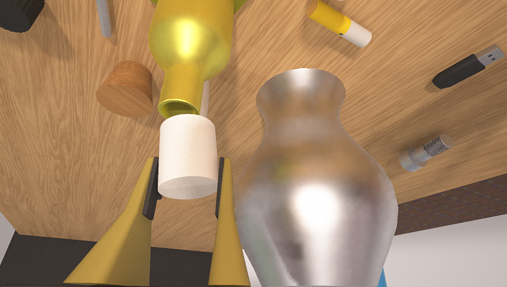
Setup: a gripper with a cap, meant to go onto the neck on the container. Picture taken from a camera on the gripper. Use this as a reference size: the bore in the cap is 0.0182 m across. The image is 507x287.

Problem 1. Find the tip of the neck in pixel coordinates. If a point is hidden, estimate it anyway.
(178, 112)

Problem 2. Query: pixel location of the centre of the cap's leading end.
(188, 129)

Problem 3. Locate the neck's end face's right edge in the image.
(199, 116)

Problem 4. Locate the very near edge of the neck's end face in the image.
(180, 100)

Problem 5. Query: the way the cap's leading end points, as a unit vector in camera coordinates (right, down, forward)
[-0.14, -0.86, 0.50]

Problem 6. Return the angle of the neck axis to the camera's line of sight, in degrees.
55

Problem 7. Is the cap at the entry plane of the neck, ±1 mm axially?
No

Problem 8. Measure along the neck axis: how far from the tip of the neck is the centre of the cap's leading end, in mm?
5 mm

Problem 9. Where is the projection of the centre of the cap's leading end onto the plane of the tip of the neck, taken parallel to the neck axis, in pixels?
(189, 119)

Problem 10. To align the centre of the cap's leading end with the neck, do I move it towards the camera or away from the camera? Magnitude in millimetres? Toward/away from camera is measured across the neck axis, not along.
4 mm towards

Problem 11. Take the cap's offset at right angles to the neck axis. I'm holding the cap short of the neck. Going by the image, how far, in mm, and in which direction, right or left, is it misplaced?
5 mm, right

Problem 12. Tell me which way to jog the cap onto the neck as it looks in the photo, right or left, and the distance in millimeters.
Left, 5 millimeters

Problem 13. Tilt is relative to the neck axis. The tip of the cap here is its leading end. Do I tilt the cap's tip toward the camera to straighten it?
Yes.

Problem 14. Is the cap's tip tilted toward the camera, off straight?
No.

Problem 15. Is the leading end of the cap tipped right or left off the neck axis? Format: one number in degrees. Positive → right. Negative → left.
-8

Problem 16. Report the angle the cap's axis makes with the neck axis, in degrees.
9
